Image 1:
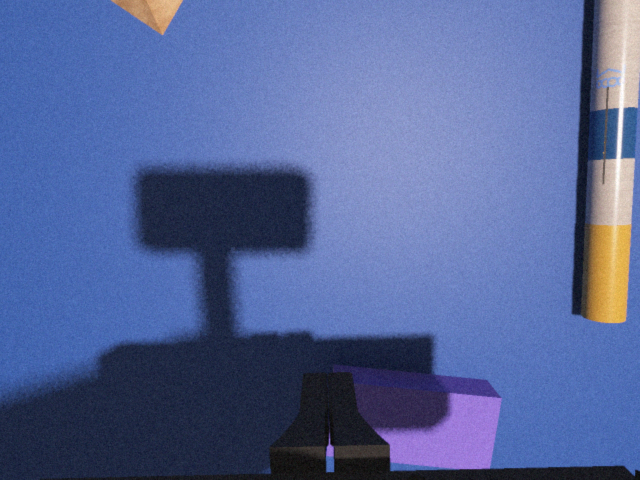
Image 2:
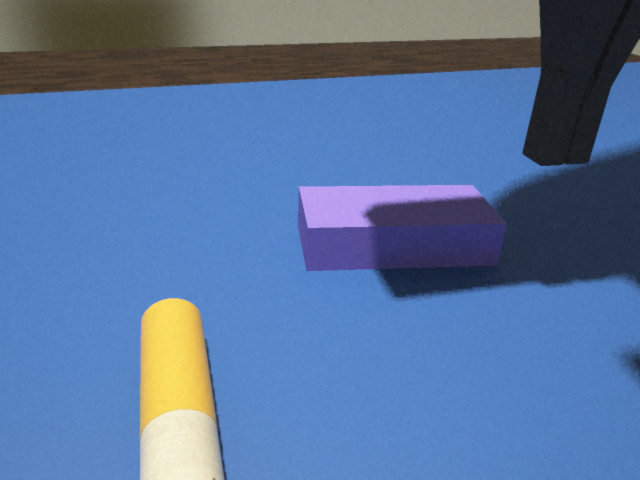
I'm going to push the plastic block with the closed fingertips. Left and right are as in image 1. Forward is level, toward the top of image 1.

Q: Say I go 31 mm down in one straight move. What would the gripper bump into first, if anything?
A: Nothing
